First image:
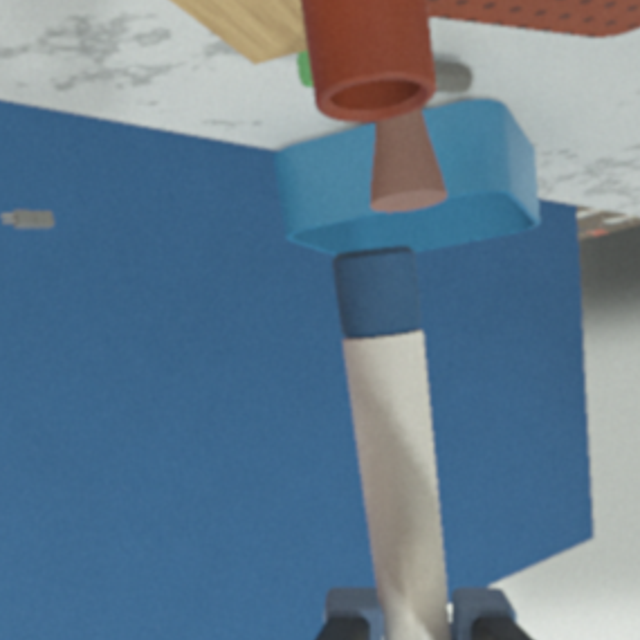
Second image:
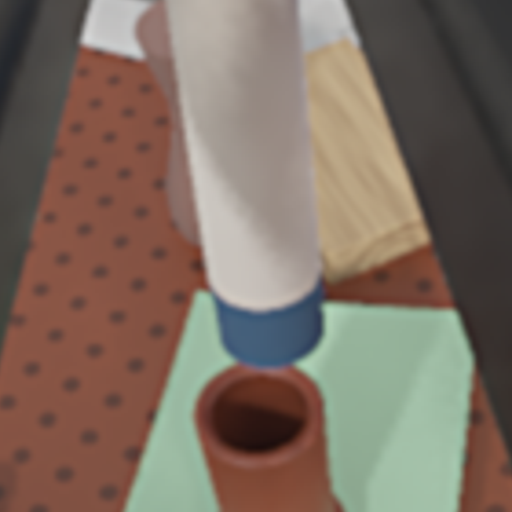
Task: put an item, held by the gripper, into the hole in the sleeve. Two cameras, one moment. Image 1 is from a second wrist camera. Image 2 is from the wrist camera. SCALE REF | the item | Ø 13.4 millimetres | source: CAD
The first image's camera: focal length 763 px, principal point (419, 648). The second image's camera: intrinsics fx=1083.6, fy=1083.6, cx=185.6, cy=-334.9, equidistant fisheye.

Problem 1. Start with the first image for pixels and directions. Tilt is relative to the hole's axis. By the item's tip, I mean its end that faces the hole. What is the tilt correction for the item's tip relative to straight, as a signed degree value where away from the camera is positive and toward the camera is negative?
+8°
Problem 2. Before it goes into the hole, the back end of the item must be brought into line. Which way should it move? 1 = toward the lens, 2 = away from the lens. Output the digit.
1
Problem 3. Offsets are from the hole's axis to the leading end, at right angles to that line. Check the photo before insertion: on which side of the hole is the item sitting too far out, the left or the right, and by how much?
The left, 3.4 mm
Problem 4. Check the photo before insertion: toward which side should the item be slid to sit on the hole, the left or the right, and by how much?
The right, 3.4 mm
